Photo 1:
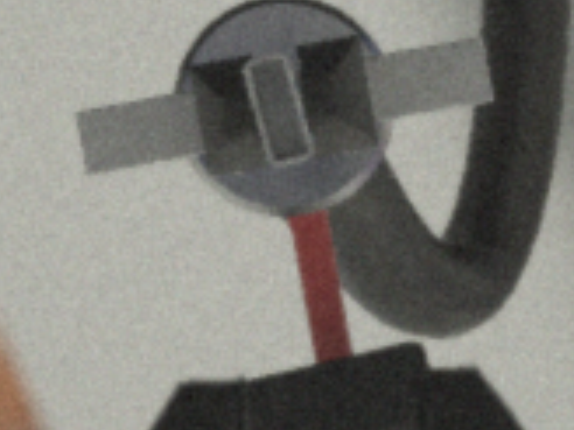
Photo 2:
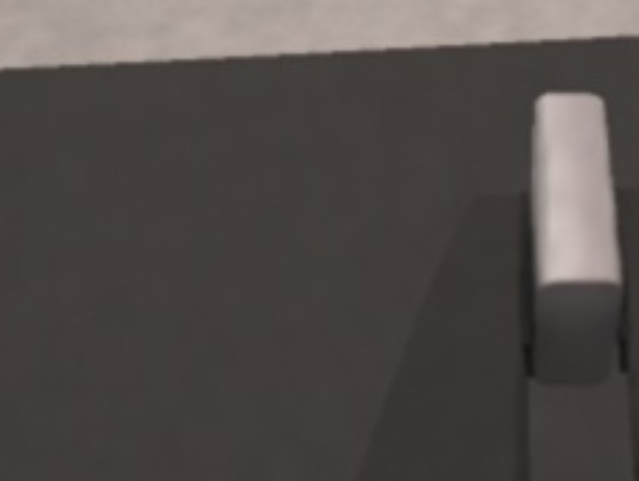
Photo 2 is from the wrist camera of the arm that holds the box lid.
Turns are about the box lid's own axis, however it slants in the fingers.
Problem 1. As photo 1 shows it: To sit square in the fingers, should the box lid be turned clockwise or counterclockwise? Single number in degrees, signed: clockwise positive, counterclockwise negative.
5
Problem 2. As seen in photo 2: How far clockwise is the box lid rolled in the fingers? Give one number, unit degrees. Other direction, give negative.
5
